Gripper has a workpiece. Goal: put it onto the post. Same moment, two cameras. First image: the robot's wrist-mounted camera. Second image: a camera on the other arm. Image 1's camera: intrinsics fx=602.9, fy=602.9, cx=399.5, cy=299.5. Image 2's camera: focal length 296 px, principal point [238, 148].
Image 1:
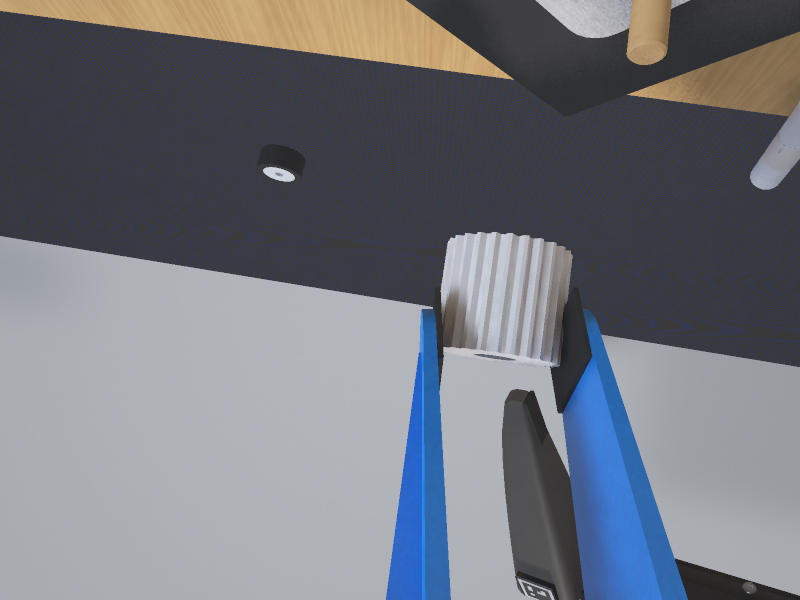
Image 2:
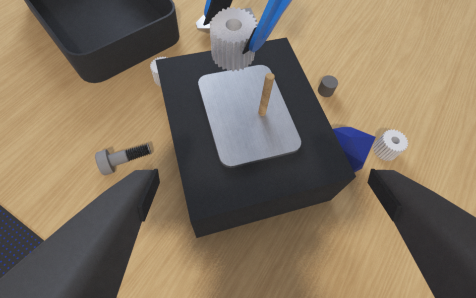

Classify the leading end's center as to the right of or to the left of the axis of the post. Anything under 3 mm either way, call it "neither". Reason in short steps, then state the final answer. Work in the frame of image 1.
Leading end at [508, 250], post at [646, 55]
Gap along the axis ≈ 30.4 mm
Pushed straight on, it lands at [528, 115]
Its miss has a component of 109.1 px left
Scale that way ≈ 5.39 px/mm
Offset = 109.1 / 5.39 = 20.2 mm
Answer: left
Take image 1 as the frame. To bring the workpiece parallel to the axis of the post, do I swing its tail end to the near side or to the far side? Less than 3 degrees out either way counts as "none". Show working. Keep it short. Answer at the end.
Leading end at [508, 250]
20 mm back along its center line: [496, 348]
If it were straight, that would be at [495, 347]
The difference has a component of 1.4 px to the far side
At about 0.96 px/mm, that's 1.4 / 0.96 = 1.5 mm
Its tail end leans asin(1.5 / 20) = 4° that way, so its leading end points to the near side
Answer: near side
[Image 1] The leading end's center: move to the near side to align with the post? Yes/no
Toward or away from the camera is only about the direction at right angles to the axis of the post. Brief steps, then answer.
Image 1: leading end at [508, 250], post at [646, 55]
Image 2: leading end at [233, 54], post at [270, 75]
Let g be the gap along the axis, d the offset away from image 1's camera, and s the offset to the right in image 1
s ≈ -20.3 mm
In image 1 it looks 35.6 mm out along the axis: 0.81 g + 0.58 d + 0.06 s = 35.6
In image 2 it looks 7.8 mm out along the axis: 0.67 g - 0.73 d - 0.13 s = 7.8
Solving: g = 30.5 mm, d = 20.9 mm
Answer: yes
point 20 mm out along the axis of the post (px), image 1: [636, 161]
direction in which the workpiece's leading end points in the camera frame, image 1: [0.15, -0.98, 0.15]
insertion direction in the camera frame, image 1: [0.17, -0.96, 0.22]
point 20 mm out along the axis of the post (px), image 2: [274, 54]
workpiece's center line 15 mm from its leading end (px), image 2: [233, 34]
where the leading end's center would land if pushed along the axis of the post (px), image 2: [231, 87]
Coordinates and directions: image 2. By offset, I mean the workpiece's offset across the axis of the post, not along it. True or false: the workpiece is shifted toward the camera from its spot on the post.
True
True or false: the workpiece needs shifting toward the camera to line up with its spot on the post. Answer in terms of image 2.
False
